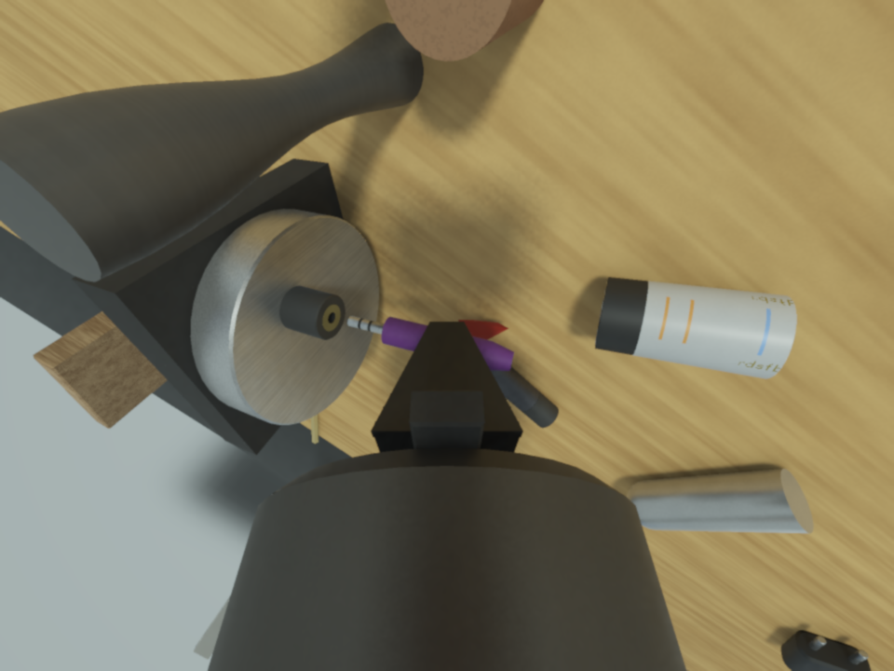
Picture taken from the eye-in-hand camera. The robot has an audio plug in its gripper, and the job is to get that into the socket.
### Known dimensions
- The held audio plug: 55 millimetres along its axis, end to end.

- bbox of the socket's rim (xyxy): [327, 312, 335, 323]
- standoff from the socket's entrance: 7.1 mm

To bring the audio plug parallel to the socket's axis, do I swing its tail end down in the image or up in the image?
down
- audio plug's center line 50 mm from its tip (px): [495, 357]
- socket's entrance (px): [331, 317]
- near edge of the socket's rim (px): [328, 316]

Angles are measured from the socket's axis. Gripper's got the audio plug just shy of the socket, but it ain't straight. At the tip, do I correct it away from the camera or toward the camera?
Away

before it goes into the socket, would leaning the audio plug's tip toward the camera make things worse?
yes
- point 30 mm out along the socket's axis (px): [409, 340]
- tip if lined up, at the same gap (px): [349, 322]
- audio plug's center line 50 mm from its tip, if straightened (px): [491, 361]
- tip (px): [348, 320]
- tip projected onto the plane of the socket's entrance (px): [331, 315]
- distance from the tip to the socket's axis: 0.9 mm
